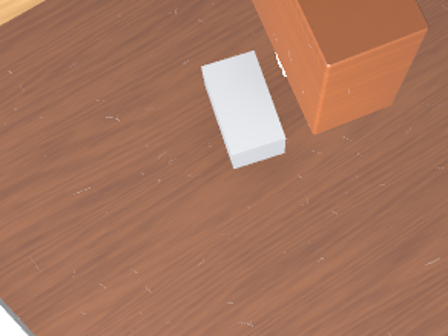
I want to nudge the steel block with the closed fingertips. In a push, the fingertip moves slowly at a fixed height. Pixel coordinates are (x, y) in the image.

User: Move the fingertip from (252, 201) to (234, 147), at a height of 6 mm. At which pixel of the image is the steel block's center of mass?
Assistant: (243, 110)

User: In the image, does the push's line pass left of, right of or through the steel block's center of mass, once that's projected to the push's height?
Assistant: Left of it

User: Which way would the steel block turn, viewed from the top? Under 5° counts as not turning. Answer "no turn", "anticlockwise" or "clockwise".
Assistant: clockwise
